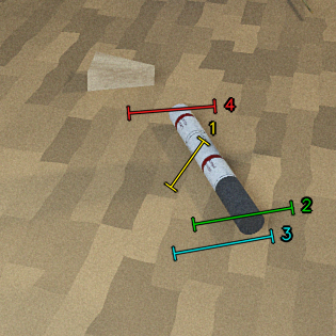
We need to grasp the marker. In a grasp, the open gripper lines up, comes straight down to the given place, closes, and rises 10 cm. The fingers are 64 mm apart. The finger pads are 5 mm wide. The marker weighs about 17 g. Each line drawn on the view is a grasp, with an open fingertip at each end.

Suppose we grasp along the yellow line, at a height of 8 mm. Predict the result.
A finger hits the marker on the way in.
